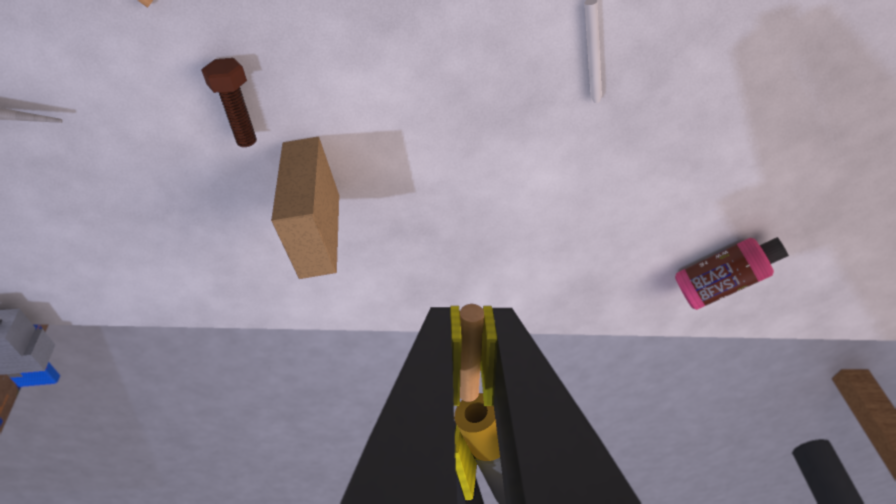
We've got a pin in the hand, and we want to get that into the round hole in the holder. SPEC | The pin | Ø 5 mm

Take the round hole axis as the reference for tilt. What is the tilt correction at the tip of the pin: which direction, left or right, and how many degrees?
Right, 15°
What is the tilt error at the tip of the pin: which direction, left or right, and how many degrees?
Left, 15°
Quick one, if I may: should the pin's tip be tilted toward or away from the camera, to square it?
Toward
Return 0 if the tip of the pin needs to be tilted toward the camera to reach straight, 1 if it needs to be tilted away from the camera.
0
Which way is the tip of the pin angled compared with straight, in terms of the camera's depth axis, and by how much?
Away from the camera, 7°
